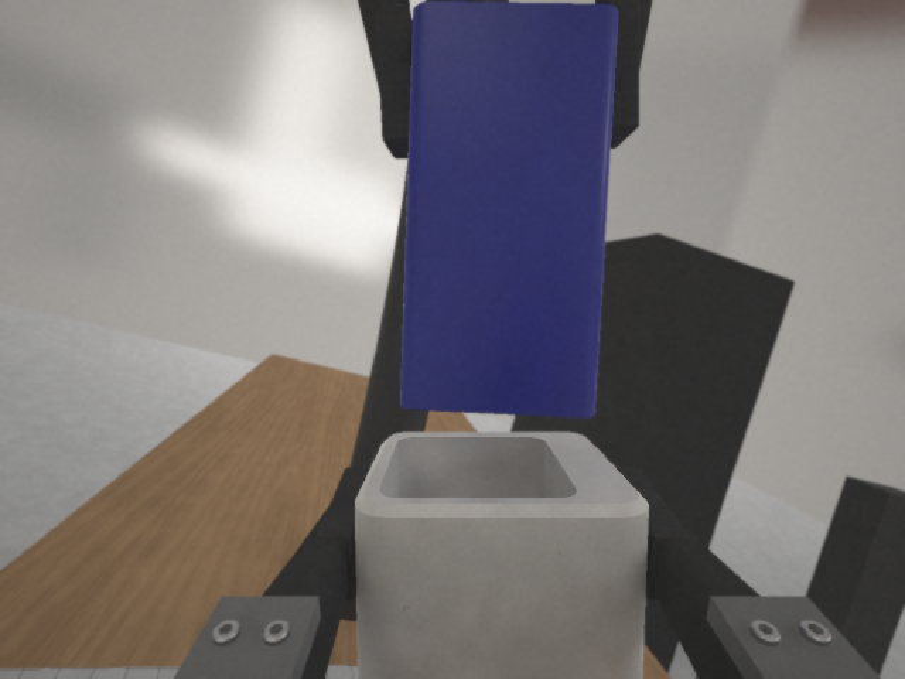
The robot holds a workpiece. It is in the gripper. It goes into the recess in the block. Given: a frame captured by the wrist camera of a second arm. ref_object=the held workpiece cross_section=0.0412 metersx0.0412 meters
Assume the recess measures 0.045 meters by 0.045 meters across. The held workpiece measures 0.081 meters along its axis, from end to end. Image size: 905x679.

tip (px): (492, 396)
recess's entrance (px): (474, 462)
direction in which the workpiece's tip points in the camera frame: [-0.04, 1.00, 0.06]
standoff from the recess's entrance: 19 mm
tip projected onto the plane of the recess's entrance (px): (492, 470)
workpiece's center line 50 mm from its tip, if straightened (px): (494, 190)
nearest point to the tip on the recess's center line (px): (474, 391)
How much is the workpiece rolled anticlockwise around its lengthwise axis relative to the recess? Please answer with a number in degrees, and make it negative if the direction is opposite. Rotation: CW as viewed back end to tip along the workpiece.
-3
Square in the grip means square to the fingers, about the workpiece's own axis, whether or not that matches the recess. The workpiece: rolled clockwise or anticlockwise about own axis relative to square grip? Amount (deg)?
0 degrees
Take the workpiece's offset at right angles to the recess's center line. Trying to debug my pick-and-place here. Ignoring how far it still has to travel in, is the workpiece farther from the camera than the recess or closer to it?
Closer
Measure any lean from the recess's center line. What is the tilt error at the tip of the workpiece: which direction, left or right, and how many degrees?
Left, 2°
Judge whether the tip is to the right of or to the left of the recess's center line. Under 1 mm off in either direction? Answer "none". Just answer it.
right
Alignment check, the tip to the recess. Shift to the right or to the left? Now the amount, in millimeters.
left, 5 mm
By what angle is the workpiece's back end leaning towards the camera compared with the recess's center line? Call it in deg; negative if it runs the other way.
-2
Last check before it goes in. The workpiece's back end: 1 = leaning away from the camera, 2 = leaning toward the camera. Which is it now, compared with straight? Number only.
1
